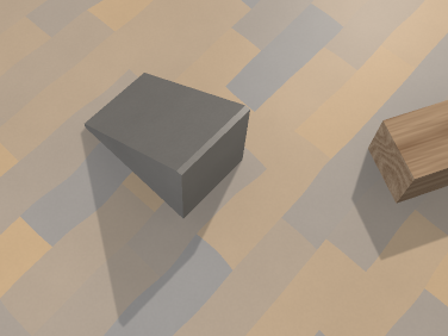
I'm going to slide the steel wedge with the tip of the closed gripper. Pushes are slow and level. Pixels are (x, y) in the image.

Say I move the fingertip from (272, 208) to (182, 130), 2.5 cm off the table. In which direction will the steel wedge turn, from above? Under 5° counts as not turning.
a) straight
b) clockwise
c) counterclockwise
a
